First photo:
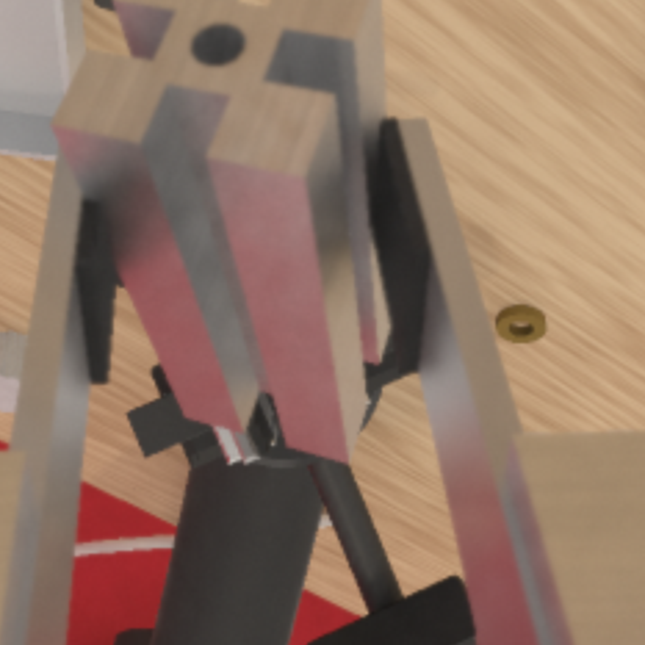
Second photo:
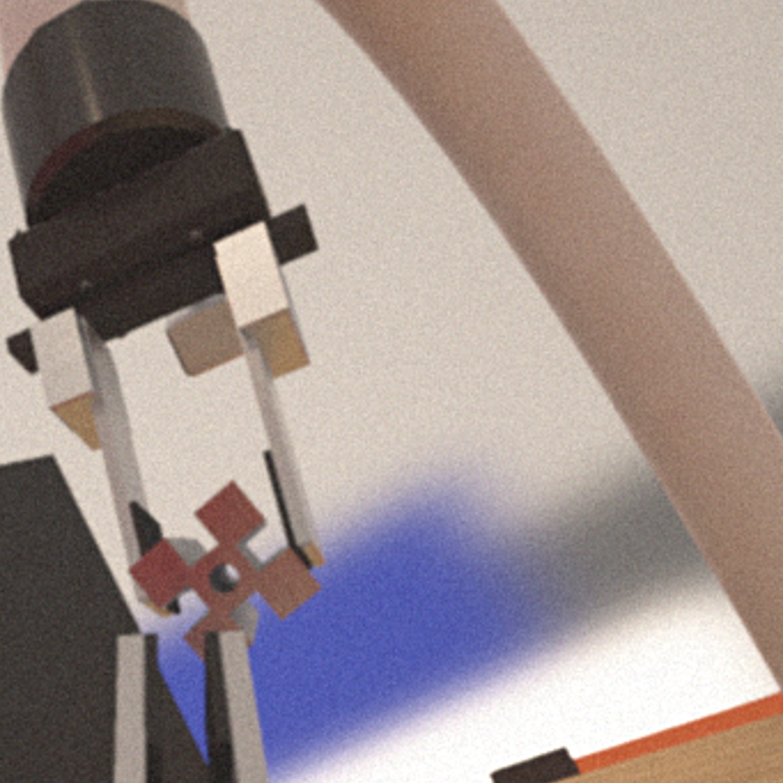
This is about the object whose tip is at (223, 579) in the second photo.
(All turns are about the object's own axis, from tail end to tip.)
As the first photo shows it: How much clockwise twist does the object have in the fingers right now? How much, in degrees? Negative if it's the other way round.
21
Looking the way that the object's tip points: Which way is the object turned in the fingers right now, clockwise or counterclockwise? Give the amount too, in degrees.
clockwise, 21°
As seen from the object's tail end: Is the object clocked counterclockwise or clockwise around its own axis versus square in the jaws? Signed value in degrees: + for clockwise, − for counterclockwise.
21
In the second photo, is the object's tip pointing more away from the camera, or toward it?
toward
